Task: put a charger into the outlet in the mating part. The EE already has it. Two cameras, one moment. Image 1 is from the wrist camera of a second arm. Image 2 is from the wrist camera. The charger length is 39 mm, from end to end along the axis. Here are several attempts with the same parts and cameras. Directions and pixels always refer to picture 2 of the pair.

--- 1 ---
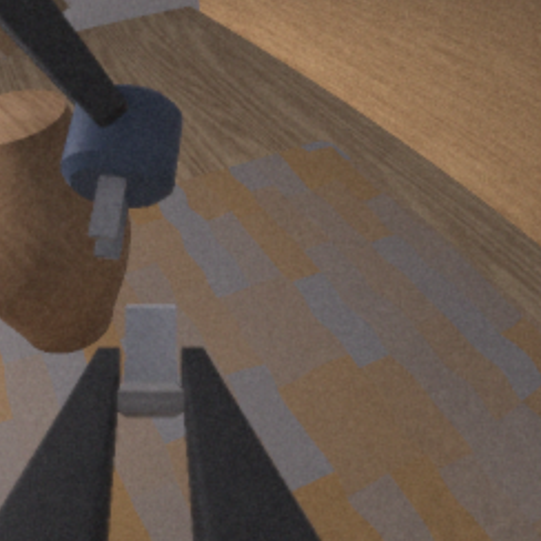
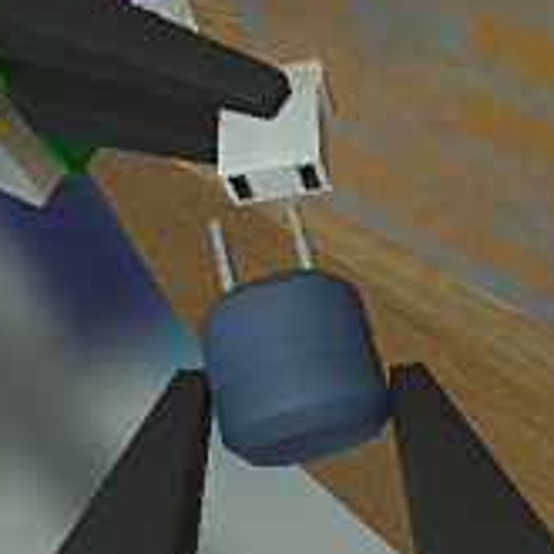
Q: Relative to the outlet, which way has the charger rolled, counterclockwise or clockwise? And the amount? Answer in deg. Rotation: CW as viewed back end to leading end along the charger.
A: Clockwise, 1.2 degrees
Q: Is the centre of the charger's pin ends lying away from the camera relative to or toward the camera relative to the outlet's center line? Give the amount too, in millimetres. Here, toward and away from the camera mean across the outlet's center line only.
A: Toward, 10.0 mm
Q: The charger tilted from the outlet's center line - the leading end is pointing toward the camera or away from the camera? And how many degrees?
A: Toward, 5.0 degrees
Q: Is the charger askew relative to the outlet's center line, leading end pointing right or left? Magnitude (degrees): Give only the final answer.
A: Left, 12.9 degrees
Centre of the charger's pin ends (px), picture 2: (254, 215)

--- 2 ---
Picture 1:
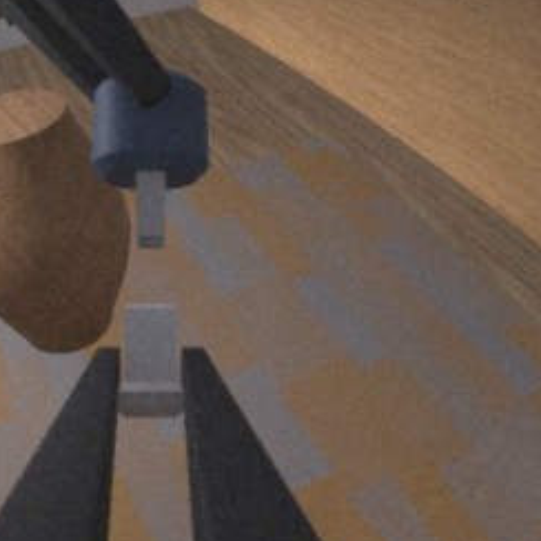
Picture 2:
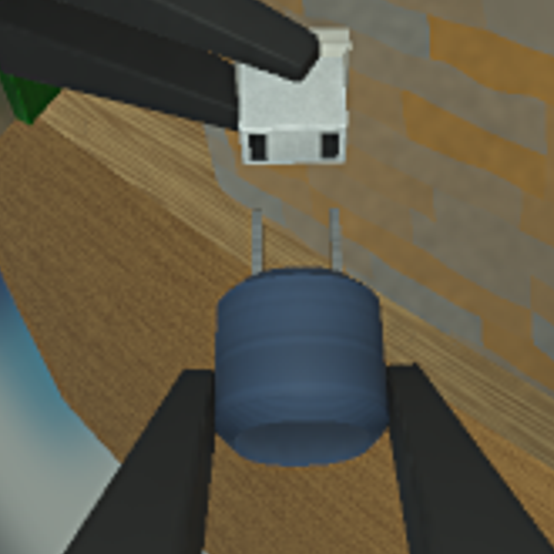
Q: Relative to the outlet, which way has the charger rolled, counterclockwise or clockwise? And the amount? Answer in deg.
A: 0.0 degrees
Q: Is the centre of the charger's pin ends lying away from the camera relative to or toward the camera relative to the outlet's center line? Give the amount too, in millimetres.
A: 0.0 mm
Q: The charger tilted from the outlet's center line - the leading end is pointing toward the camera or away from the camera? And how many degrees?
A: 0.0 degrees
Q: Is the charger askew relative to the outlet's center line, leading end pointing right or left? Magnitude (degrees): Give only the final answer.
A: 0.0 degrees
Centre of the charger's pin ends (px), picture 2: (295, 218)

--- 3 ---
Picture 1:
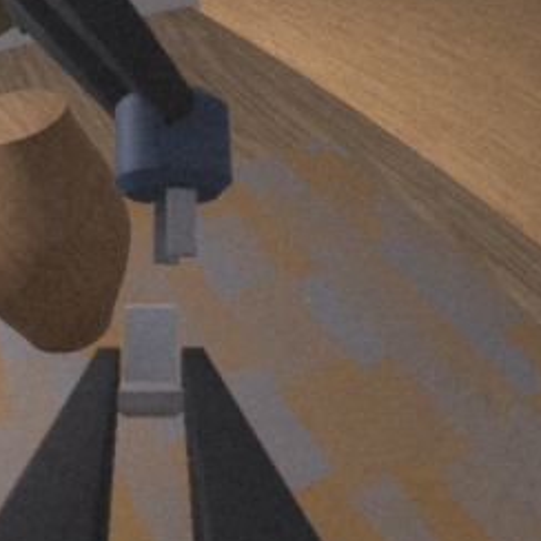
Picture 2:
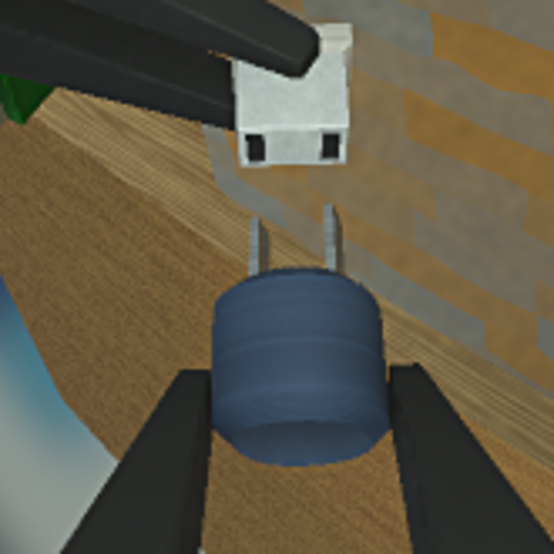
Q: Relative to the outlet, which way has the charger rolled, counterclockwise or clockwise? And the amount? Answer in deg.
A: Counterclockwise, 15.2 degrees
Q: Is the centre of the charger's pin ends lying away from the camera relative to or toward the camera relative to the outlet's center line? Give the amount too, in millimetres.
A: Away, 5.2 mm
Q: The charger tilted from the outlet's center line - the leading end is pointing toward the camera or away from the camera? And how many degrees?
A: 0.0 degrees
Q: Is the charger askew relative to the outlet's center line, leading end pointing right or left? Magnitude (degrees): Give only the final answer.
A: Left, 0.1 degrees
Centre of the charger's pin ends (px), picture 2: (295, 218)

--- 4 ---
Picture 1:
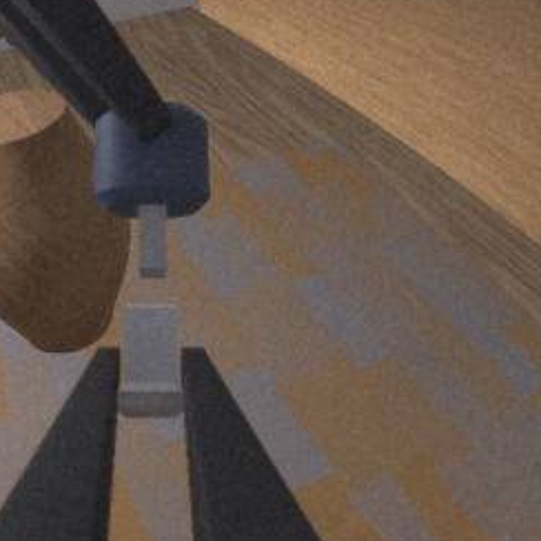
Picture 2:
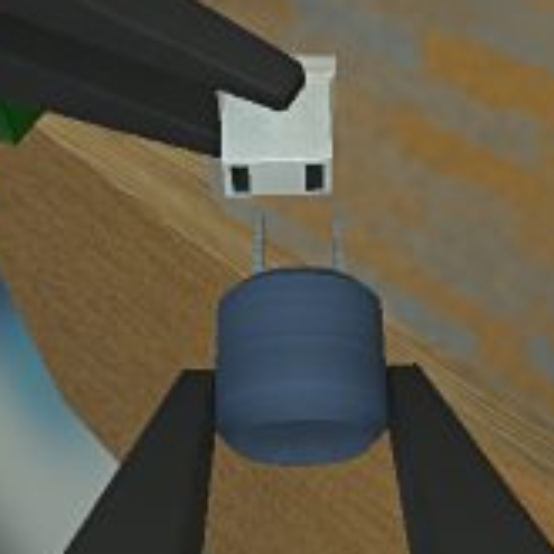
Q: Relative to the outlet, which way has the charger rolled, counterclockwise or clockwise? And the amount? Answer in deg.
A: 0.0 degrees
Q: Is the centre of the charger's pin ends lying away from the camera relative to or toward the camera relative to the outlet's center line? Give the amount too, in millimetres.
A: Away, 0.5 mm
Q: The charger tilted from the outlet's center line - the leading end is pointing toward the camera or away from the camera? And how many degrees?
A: Away, 0.4 degrees
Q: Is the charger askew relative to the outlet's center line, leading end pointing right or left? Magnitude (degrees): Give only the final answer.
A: Right, 0.7 degrees
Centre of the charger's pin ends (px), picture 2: (298, 218)
